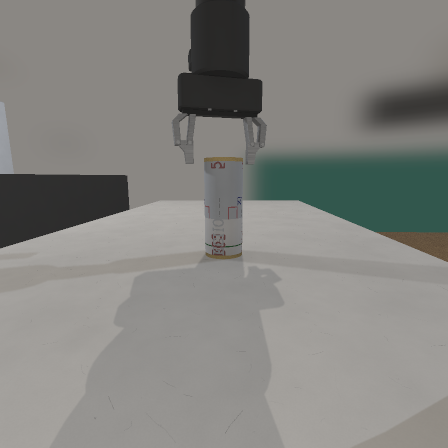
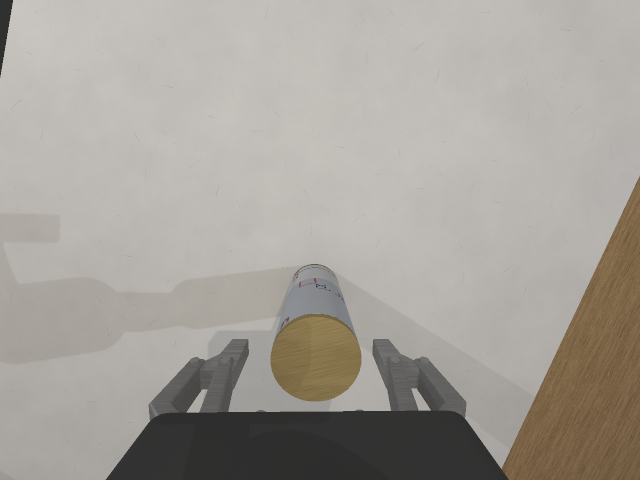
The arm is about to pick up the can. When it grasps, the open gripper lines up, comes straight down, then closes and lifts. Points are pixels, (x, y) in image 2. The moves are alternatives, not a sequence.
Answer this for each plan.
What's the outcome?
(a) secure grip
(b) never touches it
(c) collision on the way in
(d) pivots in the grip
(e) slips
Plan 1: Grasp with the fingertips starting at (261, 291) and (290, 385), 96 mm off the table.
e
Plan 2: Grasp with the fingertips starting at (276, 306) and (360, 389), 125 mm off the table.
a
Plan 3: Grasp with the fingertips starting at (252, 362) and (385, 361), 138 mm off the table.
b
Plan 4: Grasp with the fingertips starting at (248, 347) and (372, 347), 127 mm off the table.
a
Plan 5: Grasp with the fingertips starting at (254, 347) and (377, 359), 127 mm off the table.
a
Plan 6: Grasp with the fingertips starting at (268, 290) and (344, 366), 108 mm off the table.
a
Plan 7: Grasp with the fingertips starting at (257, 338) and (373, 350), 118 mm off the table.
a
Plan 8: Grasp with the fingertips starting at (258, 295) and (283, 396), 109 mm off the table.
e
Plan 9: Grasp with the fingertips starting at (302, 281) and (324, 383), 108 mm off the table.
a
